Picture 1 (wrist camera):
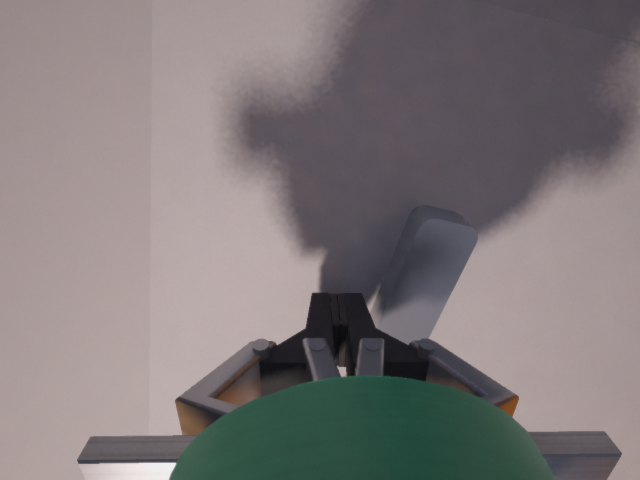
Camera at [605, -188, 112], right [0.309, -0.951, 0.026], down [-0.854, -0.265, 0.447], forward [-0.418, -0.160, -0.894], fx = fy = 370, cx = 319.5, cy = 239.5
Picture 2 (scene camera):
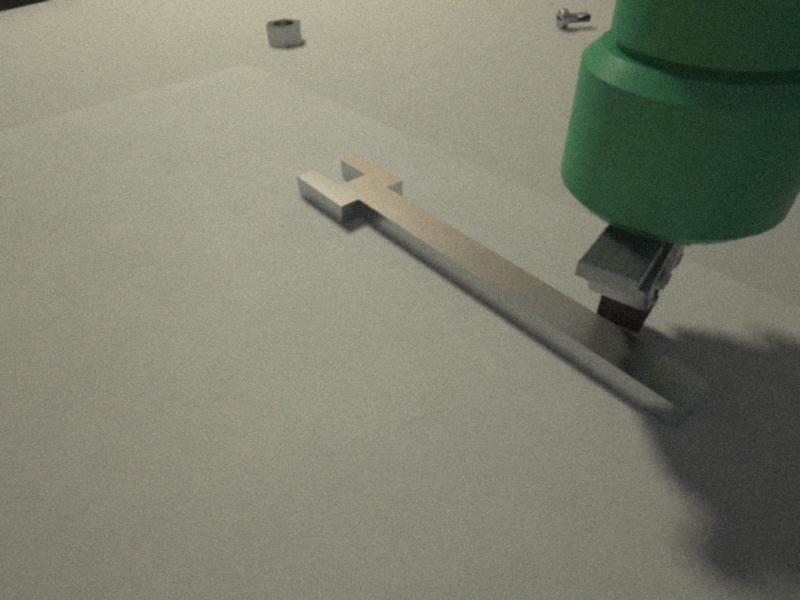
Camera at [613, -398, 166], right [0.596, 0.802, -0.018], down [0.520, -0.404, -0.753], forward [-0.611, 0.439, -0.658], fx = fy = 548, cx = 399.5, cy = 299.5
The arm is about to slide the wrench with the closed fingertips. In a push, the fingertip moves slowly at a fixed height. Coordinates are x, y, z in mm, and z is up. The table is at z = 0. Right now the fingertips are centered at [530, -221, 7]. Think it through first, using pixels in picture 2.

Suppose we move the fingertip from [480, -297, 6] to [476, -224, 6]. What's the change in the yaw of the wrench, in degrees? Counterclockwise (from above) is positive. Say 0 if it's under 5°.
Center of mass: [448, 250]
Path: [411, 325] to [526, 257]
Looking along the push, its line passes 29 mm right of the center of mass.
Pushing on the right turns it counterclockwise.
Answer: 22
